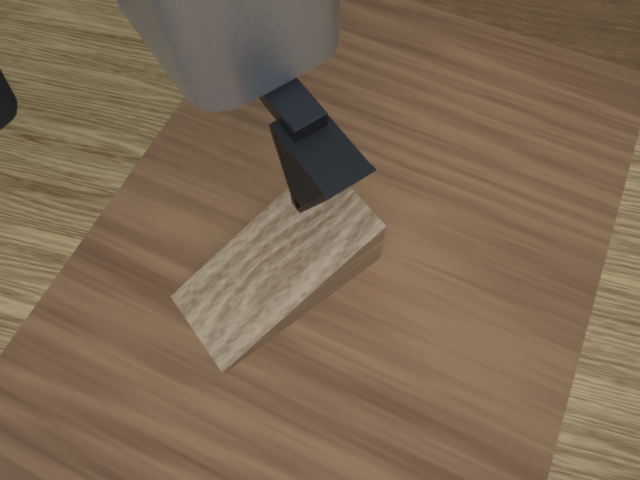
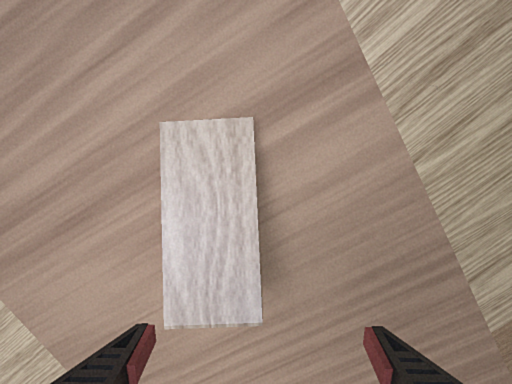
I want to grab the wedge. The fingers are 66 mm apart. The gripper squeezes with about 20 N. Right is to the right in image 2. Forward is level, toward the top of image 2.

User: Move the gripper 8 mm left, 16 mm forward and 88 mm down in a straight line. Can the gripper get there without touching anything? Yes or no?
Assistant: No
